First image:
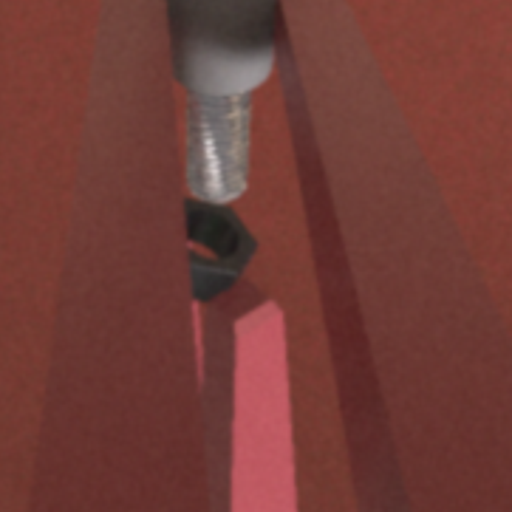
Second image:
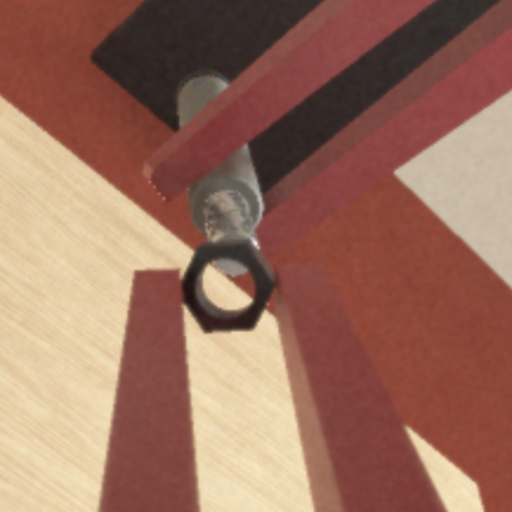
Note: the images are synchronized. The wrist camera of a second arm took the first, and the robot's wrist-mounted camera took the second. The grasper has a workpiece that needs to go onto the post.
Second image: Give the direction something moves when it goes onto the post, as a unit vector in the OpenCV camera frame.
[-0.03, -0.46, 0.89]
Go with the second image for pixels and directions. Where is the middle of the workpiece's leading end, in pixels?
(231,282)
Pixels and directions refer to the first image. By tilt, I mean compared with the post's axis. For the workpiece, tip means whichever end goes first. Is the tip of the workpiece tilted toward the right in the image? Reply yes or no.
yes
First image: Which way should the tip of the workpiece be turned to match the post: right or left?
Left
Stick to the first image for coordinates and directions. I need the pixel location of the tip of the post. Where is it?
(216,181)
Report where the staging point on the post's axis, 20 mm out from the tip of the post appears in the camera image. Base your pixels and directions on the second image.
(244,306)
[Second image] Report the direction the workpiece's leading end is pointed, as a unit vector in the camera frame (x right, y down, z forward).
[0.16, -0.21, 0.96]
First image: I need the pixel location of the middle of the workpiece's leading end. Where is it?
(209,233)
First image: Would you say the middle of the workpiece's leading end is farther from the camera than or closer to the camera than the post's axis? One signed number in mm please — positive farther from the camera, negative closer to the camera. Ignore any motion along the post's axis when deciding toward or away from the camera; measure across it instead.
1.0
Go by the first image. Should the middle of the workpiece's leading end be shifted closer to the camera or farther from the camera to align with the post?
Closer
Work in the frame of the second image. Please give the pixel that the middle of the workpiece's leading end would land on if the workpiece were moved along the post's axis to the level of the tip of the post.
(226,254)
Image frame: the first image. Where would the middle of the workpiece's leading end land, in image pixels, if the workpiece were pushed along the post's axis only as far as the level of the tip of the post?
(210,176)
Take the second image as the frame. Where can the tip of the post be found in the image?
(234,254)
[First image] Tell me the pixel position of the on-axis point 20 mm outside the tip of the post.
(214,281)
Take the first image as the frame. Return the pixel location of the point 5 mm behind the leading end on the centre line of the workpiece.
(197,257)
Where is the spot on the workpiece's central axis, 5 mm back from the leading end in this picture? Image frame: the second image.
(226,287)
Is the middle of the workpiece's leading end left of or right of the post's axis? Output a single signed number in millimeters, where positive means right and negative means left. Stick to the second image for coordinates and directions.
-1.3
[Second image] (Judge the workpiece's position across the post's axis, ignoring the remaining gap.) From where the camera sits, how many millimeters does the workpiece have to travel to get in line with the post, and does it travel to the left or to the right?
1.3 mm, to the right
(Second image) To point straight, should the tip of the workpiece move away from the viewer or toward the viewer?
toward
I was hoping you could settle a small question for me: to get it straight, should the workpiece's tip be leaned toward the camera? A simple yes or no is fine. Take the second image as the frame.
Yes
